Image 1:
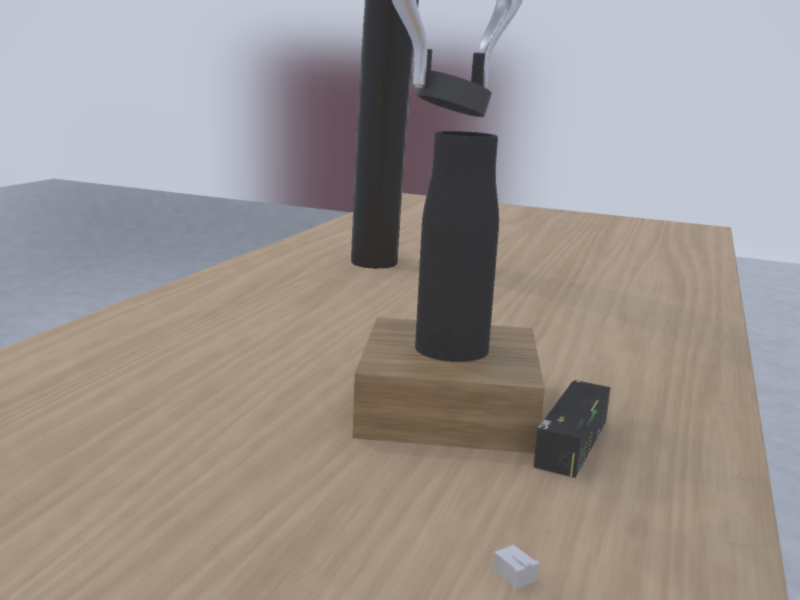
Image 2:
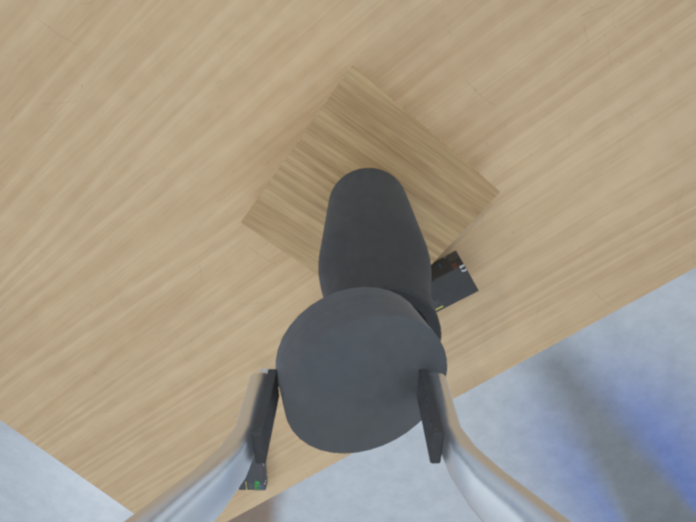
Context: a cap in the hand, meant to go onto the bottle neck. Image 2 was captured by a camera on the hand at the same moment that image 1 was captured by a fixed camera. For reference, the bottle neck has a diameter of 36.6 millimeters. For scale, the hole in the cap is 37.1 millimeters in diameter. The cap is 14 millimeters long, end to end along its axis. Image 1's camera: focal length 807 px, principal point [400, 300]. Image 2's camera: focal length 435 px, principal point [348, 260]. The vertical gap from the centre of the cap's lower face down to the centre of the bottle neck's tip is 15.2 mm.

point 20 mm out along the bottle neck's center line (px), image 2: [385, 384]
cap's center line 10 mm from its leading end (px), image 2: [364, 379]
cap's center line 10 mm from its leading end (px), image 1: [455, 88]
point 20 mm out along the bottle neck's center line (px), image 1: [468, 98]

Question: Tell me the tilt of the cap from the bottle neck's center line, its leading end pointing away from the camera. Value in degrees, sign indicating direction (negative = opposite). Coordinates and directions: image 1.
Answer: -10

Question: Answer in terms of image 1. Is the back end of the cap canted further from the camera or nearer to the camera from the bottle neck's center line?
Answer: further
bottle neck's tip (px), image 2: [381, 339]
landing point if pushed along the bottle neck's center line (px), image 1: [448, 133]
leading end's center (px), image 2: [352, 354]
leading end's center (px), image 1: [450, 105]
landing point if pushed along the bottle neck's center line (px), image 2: [352, 323]

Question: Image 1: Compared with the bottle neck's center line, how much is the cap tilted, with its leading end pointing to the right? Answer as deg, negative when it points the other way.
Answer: -14
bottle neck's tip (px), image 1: [466, 133]

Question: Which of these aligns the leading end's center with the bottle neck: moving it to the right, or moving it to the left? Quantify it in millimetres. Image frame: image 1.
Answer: right, 10.4 mm

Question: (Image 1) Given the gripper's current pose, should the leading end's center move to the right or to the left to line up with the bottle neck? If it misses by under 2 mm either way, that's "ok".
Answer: right
